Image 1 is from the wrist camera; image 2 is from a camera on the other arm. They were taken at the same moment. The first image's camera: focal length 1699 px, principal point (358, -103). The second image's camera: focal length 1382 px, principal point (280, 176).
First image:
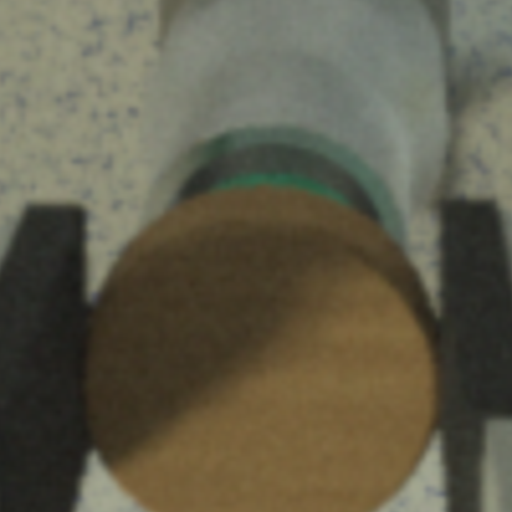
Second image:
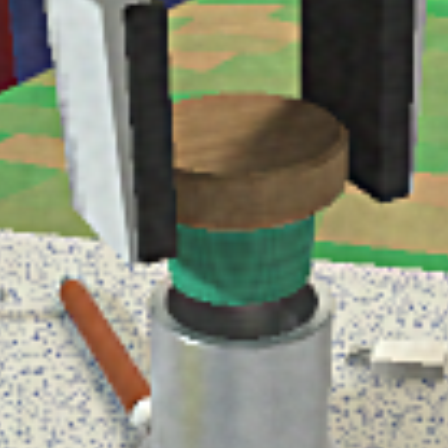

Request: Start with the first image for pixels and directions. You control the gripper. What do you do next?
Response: It's lined up and straight, so push it straight in.
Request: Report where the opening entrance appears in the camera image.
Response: (272, 252)
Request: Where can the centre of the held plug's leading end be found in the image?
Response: (271, 274)
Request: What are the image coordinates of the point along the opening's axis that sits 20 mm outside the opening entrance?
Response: (258, 334)
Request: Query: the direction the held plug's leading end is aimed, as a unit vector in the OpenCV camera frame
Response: [0.00, -0.24, 0.97]
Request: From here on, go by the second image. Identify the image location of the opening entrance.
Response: (241, 299)
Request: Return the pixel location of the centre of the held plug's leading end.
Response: (240, 269)
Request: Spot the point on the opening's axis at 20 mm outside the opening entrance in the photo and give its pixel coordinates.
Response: (243, 192)
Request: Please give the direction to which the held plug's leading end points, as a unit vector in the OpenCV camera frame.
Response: [0.01, 0.91, 0.42]
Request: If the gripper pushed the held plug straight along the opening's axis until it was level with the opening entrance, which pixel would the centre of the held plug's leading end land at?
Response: (240, 299)
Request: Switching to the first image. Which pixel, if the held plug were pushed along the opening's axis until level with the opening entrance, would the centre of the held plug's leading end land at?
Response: (275, 251)
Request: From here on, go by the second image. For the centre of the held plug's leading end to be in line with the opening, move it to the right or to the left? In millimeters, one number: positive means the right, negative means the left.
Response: 0
